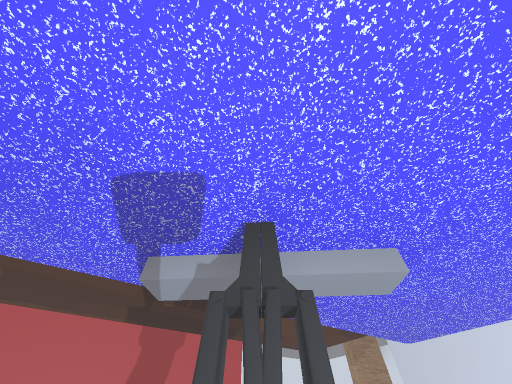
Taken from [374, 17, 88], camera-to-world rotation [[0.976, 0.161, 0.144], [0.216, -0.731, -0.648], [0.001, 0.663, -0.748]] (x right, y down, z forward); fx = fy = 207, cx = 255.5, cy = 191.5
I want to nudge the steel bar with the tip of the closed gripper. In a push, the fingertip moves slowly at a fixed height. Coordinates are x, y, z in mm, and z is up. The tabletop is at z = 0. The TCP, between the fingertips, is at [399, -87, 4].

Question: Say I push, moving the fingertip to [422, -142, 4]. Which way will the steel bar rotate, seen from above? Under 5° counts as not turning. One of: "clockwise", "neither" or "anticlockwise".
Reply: neither

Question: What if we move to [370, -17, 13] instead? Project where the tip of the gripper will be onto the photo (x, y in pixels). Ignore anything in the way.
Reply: [225, 125]

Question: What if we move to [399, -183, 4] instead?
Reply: [236, 292]

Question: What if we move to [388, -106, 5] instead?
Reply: [237, 246]

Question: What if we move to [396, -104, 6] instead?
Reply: [250, 245]

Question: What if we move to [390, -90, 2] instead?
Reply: [245, 228]

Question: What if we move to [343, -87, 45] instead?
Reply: [140, 285]
